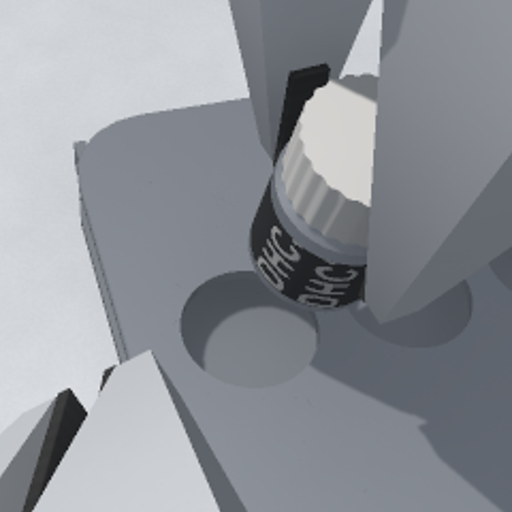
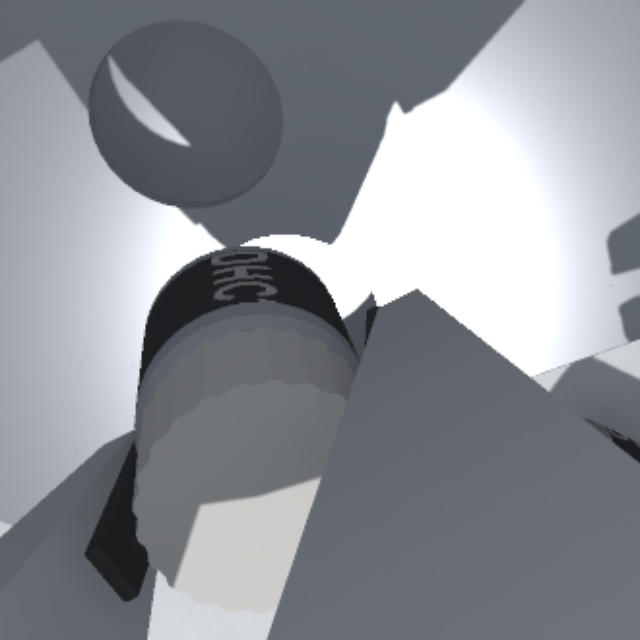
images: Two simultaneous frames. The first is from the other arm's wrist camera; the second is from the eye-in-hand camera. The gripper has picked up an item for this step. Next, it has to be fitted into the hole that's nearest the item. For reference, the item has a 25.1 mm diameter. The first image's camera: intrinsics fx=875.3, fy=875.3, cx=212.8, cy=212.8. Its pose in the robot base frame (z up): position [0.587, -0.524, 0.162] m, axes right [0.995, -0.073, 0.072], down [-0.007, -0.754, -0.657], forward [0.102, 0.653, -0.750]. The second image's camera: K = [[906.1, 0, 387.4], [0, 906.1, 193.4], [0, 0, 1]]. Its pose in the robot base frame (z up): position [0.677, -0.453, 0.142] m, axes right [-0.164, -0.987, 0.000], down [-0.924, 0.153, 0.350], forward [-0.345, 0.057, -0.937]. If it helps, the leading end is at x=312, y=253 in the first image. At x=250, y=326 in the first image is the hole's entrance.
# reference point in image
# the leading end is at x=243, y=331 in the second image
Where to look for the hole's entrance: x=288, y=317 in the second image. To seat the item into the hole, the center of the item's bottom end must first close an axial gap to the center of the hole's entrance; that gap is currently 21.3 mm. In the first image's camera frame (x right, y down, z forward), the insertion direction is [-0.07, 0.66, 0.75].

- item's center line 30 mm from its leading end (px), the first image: x=360, y=170
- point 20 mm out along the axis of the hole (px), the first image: x=261, y=265
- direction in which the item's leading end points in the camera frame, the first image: [-0.15, 0.47, 0.87]
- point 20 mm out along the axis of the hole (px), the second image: x=273, y=387
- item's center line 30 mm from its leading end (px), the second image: x=260, y=448
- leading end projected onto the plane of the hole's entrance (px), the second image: x=263, y=263
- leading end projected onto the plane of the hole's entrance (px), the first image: x=296, y=318
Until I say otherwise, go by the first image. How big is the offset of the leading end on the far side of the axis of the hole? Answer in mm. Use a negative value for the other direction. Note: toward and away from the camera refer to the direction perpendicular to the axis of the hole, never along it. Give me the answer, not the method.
4.6
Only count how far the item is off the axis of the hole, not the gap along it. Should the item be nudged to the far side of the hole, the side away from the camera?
No
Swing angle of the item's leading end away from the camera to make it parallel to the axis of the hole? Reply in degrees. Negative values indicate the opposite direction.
-11
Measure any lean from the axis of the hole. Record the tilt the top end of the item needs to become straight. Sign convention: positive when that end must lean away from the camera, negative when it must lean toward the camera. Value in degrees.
11°
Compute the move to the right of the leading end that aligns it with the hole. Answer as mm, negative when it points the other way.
-8.8
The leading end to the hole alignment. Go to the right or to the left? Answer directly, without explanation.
left
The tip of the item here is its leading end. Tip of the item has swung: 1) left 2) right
1
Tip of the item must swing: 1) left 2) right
2
